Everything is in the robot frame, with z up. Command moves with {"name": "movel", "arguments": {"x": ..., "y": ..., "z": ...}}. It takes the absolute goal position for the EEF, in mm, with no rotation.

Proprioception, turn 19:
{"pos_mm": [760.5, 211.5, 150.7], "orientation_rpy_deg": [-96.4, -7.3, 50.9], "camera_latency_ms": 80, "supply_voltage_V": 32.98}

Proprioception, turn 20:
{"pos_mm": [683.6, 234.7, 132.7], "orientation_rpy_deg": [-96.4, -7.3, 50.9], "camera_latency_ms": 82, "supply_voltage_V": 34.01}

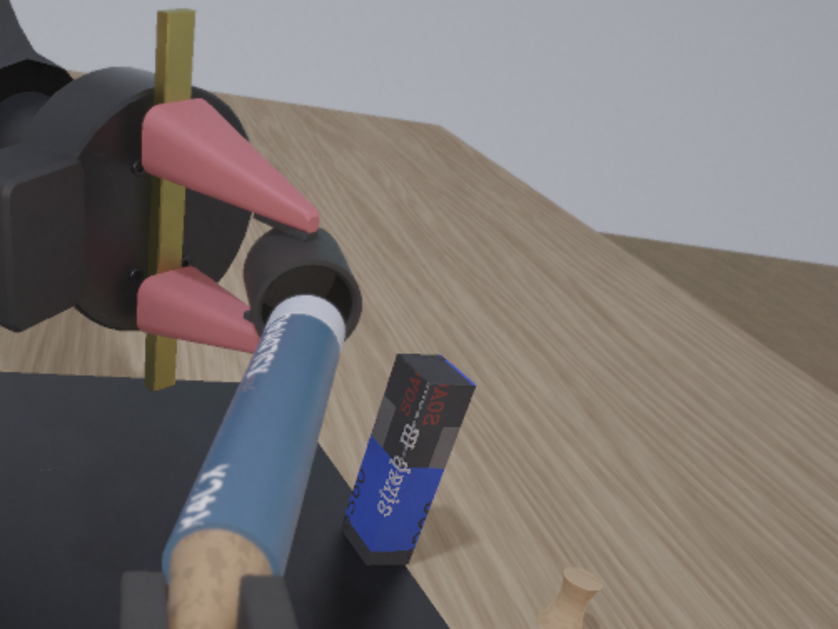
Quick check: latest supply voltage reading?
34.01 V

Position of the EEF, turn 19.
[760.5, 211.5, 150.7]
